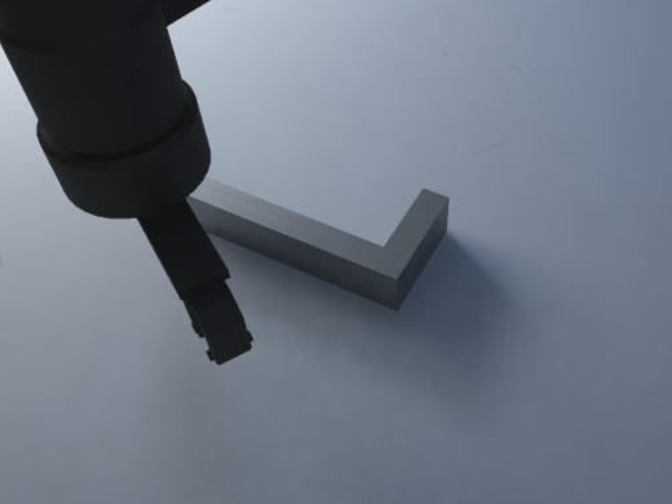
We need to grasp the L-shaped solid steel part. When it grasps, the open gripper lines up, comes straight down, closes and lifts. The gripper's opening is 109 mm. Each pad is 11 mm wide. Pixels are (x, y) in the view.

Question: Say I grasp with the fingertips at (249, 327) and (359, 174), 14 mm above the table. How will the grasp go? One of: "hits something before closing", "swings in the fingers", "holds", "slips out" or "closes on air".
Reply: holds
